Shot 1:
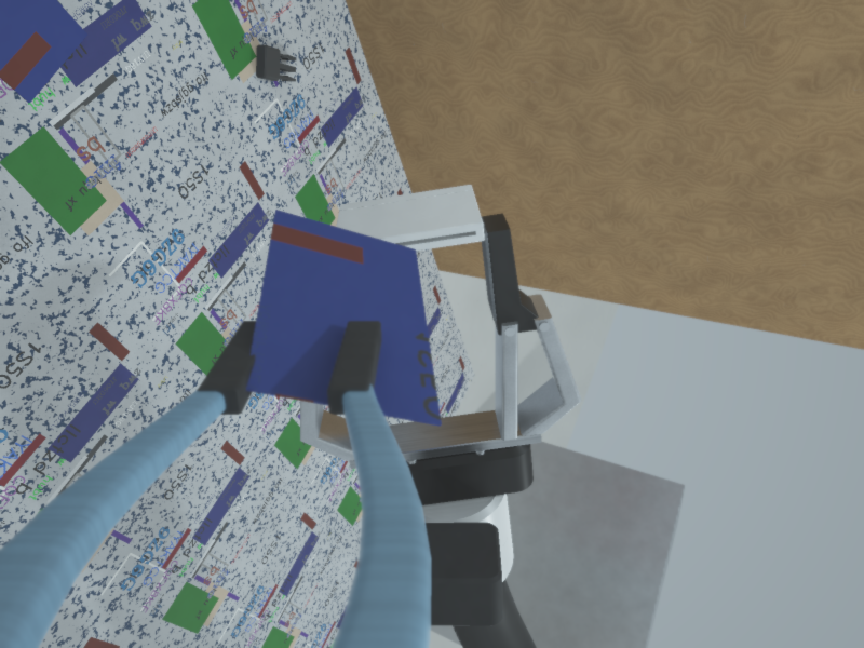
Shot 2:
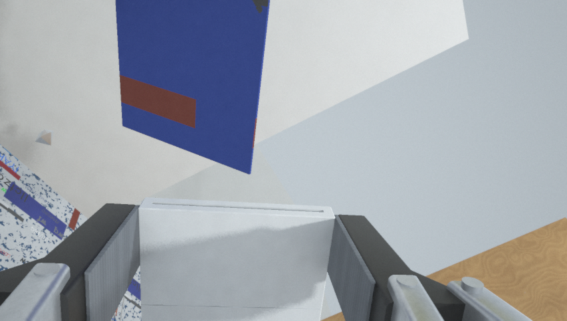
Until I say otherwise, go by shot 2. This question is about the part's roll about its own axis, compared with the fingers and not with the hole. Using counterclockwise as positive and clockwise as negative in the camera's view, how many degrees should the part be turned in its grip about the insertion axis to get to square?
+23°
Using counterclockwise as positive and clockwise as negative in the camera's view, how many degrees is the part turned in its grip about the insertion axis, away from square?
-23°
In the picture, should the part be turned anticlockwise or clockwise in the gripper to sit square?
anticlockwise
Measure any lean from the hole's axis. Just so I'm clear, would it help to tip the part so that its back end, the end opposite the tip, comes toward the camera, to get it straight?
No
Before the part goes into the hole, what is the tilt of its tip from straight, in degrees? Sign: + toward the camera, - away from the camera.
-9°
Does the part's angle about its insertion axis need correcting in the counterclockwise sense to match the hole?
Yes.
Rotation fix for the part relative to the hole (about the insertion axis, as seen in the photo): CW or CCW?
CCW
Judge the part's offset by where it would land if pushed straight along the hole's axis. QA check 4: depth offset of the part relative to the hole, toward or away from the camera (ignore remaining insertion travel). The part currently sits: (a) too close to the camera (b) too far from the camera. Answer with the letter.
b
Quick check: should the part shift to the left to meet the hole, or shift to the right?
It should shift to the right.
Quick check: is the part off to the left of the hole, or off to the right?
It's off to the left.
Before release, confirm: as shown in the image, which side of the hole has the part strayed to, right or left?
Left
